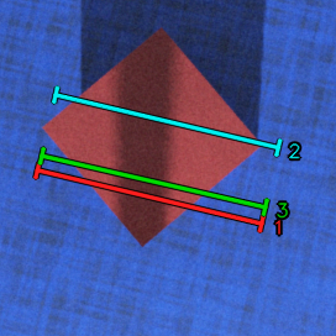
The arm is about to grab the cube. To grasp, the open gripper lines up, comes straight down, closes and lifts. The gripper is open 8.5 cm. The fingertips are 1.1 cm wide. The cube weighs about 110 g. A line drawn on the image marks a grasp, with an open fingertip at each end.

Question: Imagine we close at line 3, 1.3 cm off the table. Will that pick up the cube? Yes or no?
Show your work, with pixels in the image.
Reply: Open fingertips: [41, 155] and [265, 207]
Way in: clear.
The fingers overlap it by 3.6 cm from their tips.
They meet a corner or a slope.
That's too steep for friction to hold.
Answer: No
